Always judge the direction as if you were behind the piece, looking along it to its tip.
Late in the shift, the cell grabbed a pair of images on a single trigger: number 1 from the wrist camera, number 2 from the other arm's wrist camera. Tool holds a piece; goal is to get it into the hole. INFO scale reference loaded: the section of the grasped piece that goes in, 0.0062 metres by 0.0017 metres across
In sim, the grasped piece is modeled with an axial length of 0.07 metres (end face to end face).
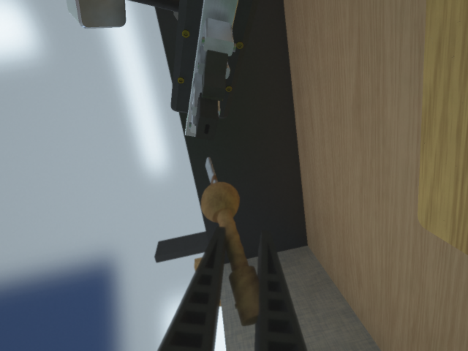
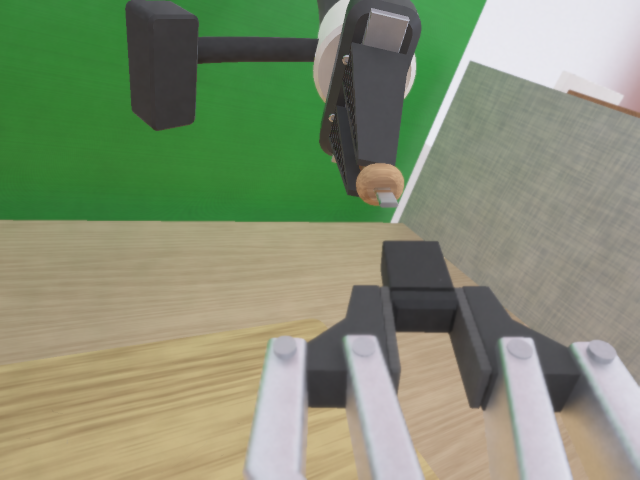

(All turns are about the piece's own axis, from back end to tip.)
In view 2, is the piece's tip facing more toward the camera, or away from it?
Toward

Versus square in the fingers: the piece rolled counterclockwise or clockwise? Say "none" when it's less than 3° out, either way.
Clockwise

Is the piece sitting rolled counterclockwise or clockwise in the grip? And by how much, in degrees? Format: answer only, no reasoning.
13° clockwise
